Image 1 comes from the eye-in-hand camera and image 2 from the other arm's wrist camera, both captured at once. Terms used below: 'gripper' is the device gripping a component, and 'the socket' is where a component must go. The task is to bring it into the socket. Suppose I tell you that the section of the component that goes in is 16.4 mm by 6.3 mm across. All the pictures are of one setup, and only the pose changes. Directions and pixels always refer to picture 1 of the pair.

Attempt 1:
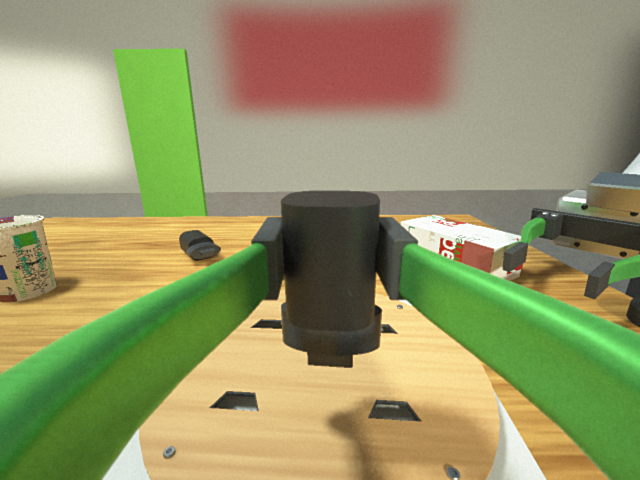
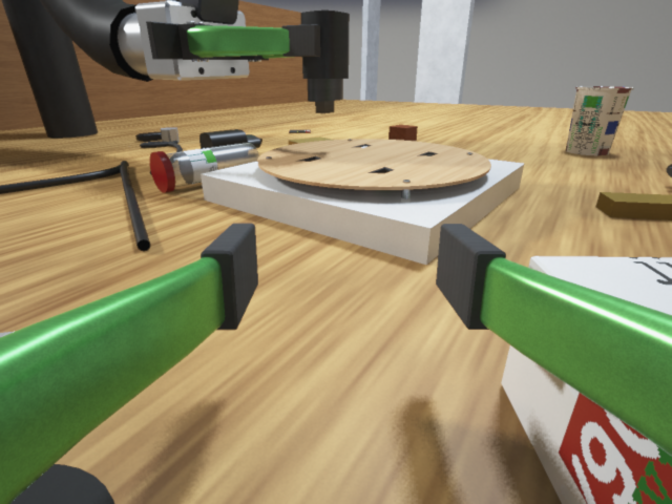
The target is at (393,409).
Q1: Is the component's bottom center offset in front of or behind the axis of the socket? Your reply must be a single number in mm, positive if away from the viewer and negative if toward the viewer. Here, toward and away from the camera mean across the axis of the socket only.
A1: -9

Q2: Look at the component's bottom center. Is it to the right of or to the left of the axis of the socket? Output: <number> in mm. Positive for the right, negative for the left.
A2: -25
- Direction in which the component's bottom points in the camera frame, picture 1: [0.01, 0.95, 0.31]

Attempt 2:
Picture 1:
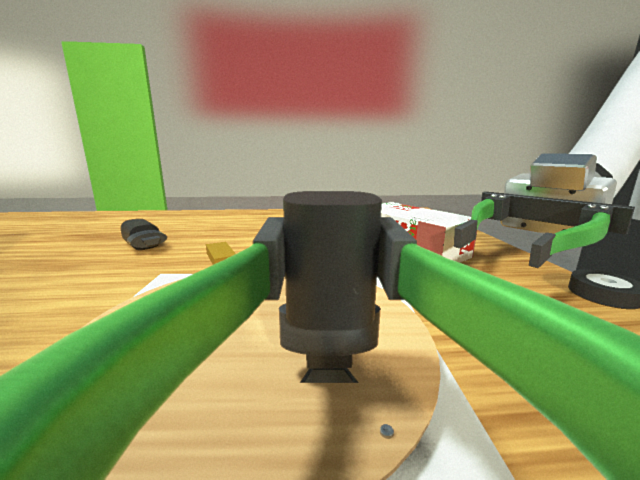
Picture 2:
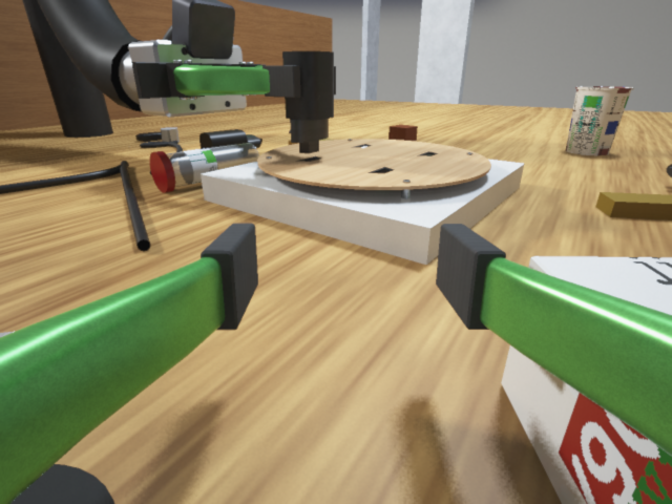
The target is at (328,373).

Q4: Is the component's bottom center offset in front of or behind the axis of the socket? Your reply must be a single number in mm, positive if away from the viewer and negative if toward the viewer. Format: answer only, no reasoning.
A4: 0

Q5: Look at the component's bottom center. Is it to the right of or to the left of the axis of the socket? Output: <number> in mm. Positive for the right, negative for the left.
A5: 0
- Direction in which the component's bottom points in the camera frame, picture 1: [-0.01, 0.96, 0.29]

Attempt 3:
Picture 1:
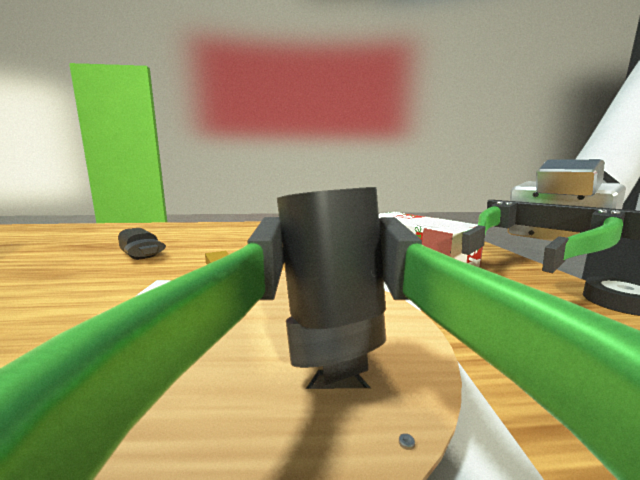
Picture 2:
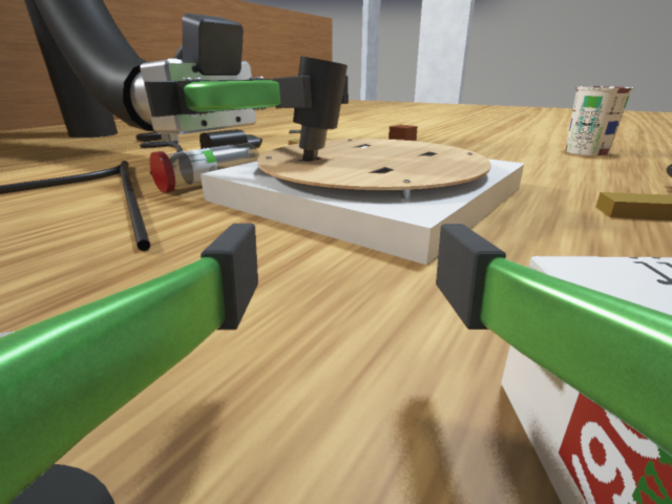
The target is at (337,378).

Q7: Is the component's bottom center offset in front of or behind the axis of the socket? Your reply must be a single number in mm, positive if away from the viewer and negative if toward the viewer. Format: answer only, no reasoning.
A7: 2

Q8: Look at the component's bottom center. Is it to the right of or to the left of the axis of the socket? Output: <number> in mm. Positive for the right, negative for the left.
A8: 2
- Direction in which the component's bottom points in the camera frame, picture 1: [0.10, 0.99, 0.11]
